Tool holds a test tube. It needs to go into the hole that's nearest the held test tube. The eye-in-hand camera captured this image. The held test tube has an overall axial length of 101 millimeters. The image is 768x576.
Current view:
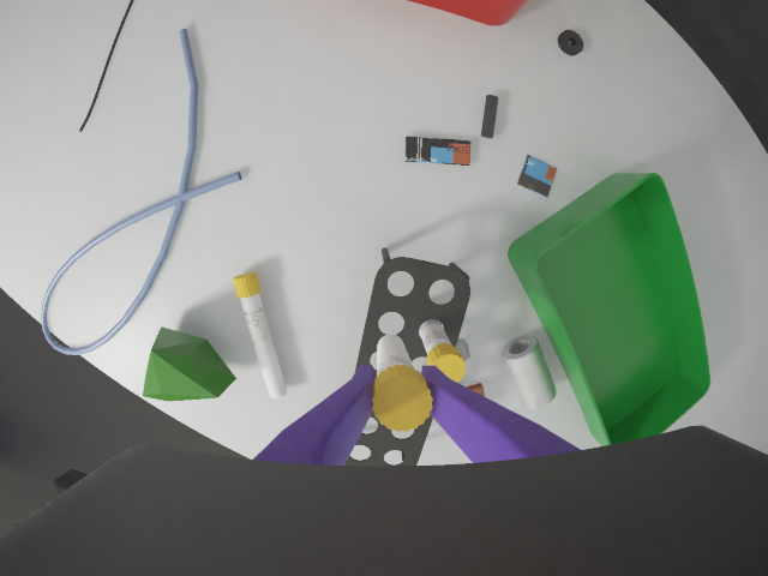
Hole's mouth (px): [391, 324]
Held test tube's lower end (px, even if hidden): [390, 346]
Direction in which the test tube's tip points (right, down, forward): [-0.01, -0.02, 1.00]
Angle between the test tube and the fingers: 0°
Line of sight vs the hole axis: 20°
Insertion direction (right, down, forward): [-0.03, -0.25, 0.97]
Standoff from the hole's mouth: 30.4 mm
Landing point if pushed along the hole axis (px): [387, 328]
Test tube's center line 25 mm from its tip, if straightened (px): [393, 366]
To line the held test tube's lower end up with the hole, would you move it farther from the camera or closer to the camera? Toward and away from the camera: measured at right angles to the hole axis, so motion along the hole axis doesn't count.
Closer
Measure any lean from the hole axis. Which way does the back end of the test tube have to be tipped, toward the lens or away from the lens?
Away from the lens
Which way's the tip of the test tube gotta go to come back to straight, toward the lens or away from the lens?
Toward
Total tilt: 13°
